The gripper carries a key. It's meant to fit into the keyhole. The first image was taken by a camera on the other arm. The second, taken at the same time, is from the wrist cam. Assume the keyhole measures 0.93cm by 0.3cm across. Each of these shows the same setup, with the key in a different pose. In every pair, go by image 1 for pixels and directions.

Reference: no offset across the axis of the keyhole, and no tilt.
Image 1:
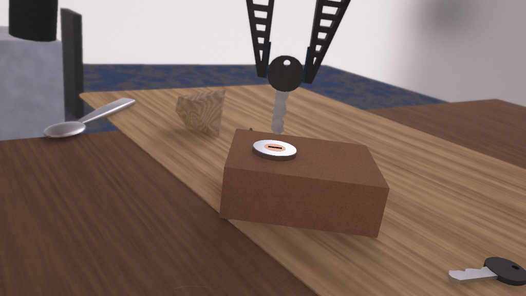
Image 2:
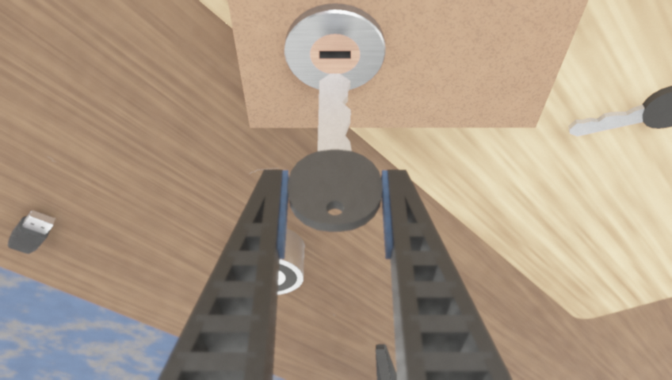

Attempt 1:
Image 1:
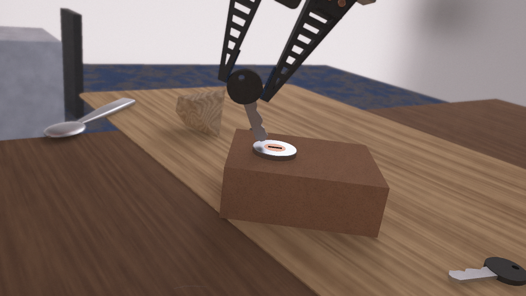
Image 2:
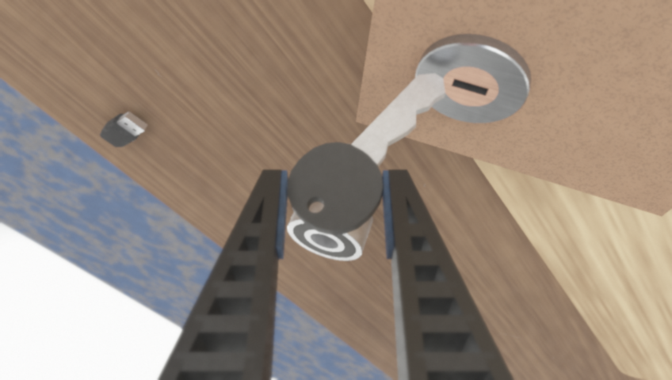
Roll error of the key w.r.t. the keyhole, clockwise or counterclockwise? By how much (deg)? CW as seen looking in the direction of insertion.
counterclockwise, 5°

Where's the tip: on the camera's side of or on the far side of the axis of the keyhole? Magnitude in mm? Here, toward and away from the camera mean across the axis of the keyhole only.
far side, 2.7 mm

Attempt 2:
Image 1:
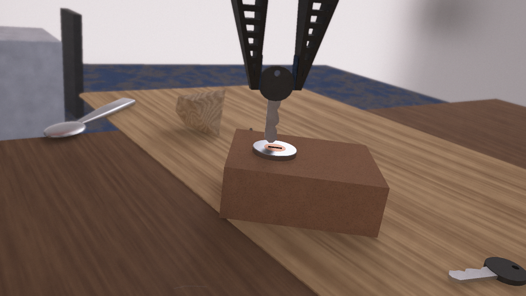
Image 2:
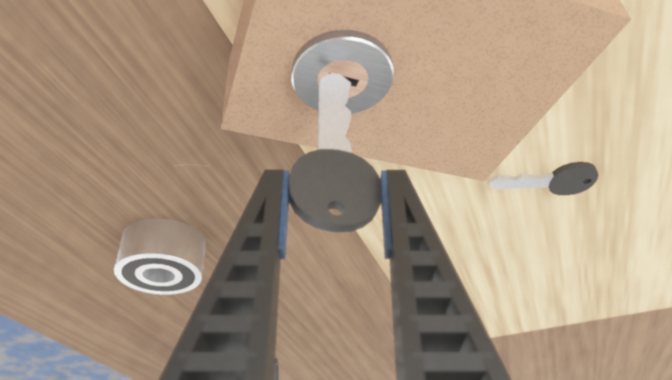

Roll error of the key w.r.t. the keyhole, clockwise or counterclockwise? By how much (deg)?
counterclockwise, 9°

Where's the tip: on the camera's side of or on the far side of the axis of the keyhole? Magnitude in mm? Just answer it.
far side, 2.3 mm

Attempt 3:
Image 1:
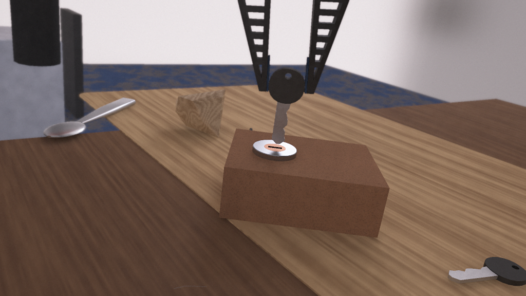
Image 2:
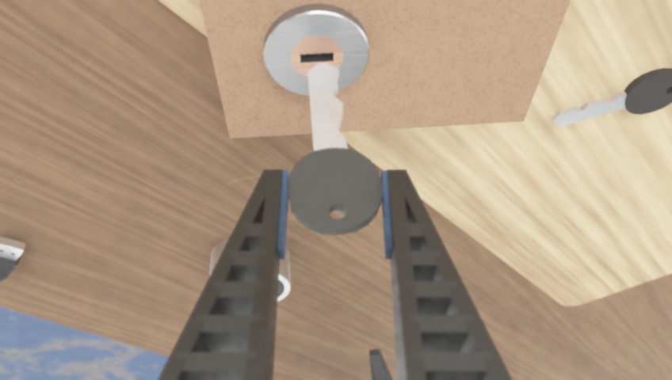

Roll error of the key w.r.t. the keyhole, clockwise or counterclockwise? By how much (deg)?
0°

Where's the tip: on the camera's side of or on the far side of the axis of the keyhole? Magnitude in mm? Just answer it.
camera's side, 0.2 mm

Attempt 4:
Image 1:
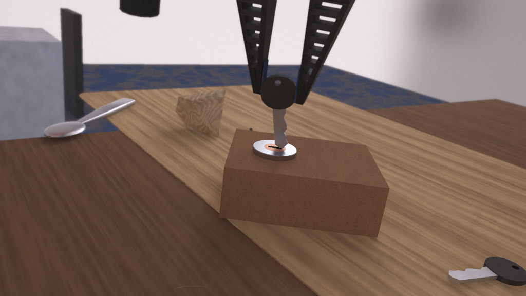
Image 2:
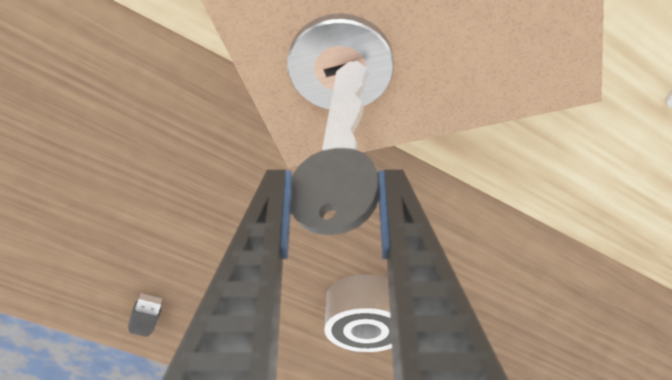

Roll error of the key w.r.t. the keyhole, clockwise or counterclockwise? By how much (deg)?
clockwise, 2°

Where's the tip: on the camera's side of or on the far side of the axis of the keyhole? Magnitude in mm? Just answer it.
far side, 0.9 mm
